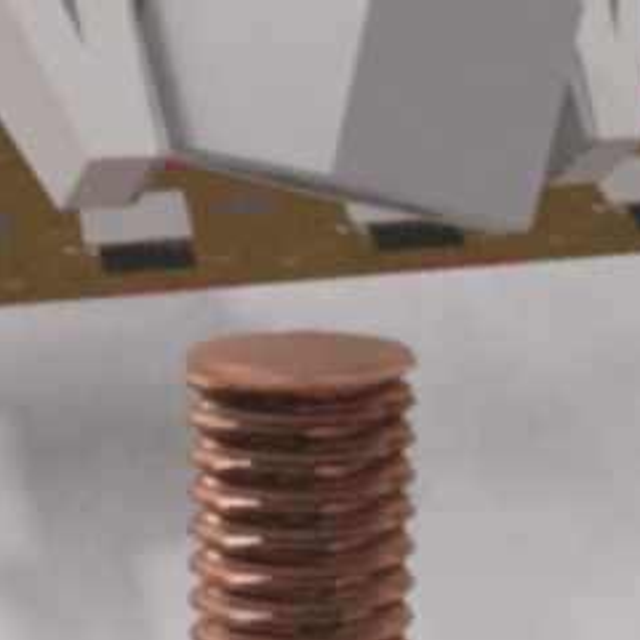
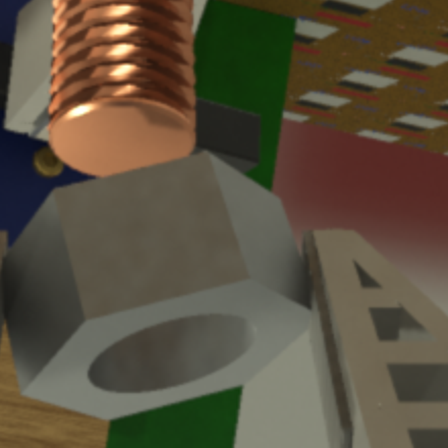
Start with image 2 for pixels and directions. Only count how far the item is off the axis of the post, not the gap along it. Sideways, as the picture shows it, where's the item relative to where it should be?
Too far right
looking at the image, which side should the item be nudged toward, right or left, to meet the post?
left
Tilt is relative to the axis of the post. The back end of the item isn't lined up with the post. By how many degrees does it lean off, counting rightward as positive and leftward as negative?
+14°
